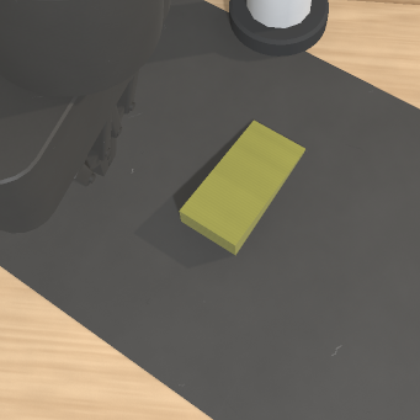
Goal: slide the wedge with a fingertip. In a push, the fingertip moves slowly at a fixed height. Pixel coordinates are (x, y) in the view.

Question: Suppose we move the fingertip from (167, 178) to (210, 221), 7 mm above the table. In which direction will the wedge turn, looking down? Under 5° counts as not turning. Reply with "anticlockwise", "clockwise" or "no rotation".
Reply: anticlockwise
